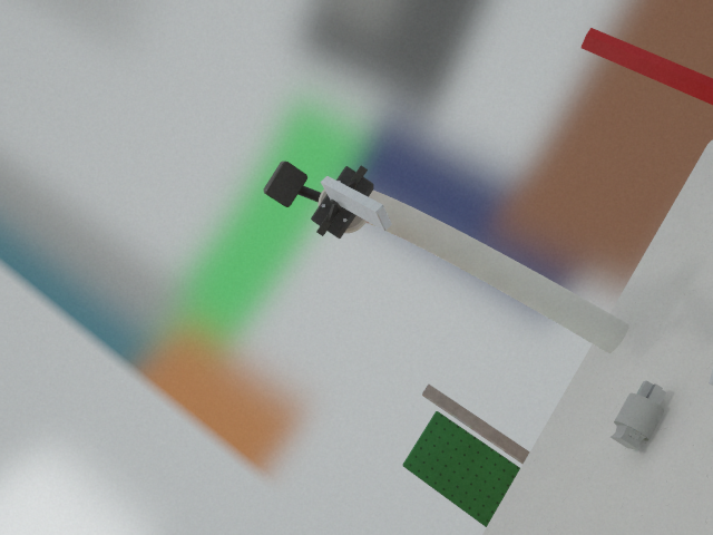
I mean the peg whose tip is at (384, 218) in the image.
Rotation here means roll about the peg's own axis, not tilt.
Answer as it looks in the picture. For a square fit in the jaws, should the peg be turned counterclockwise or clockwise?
counterclockwise

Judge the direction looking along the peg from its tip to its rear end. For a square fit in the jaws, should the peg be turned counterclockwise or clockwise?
counterclockwise

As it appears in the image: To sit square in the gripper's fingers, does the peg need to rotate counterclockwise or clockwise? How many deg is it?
counterclockwise, 18.1°
